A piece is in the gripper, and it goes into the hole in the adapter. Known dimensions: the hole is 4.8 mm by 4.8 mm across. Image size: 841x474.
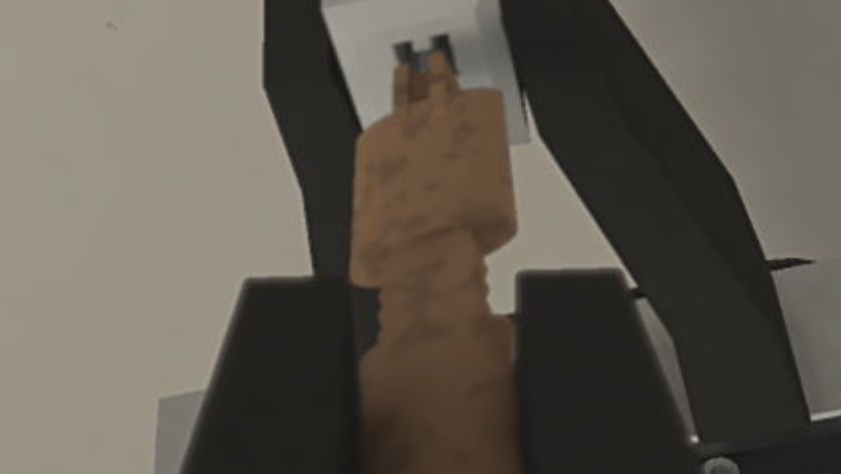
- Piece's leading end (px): [427, 79]
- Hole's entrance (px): [426, 61]
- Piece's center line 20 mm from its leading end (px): [431, 218]
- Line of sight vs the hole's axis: 38.8°
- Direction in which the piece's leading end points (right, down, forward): [0.01, -0.62, 0.79]
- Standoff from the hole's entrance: 2 mm
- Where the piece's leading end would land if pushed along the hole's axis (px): [426, 61]
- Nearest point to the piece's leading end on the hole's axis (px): [427, 79]
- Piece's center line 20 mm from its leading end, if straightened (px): [438, 246]
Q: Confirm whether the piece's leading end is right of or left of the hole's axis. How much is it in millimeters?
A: 0 mm
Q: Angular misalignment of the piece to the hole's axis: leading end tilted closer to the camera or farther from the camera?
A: Farther
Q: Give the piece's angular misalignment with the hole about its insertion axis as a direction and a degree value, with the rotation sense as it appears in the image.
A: anticlockwise 9.4 deg
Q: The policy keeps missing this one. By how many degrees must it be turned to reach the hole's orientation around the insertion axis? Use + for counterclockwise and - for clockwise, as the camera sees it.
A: -9.4°
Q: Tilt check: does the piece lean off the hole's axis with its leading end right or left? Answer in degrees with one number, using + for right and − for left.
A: 1.0
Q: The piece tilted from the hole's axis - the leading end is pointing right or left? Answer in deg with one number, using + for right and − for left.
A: 1.0
